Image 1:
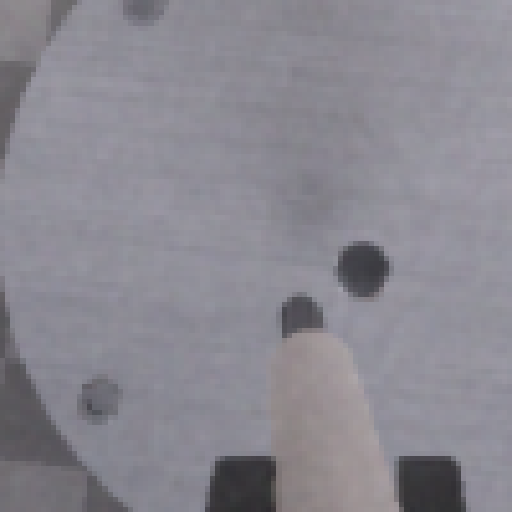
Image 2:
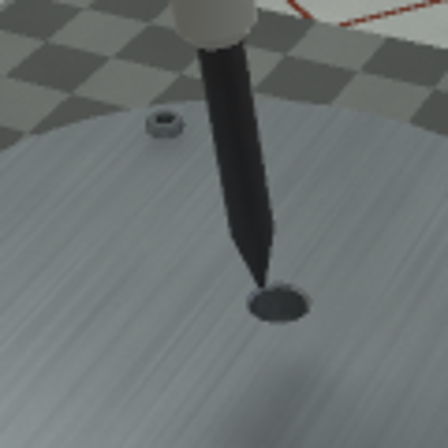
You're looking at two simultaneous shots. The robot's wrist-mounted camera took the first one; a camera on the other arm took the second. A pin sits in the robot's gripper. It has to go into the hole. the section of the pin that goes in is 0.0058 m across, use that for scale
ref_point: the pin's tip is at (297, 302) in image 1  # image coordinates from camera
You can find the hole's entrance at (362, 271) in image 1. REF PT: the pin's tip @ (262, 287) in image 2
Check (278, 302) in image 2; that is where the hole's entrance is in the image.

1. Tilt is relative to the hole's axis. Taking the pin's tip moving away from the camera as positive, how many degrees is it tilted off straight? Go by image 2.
-7.2°
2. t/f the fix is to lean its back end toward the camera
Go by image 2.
true
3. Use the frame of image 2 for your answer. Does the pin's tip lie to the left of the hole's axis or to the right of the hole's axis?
Left
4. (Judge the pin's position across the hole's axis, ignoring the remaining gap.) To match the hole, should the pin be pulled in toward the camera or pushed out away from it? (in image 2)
Pushed out
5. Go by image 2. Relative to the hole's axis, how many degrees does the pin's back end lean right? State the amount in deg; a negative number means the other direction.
-8.5
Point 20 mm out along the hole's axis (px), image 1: (366, 329)
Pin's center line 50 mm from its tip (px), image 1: (318, 411)
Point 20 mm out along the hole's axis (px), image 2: (280, 184)
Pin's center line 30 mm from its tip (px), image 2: (226, 79)
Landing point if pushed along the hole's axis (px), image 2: (261, 344)
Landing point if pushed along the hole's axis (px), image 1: (299, 275)
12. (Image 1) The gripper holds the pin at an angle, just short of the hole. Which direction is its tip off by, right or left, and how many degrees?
Left, 4.0 degrees
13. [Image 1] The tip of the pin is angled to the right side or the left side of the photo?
It is angled to the left side.
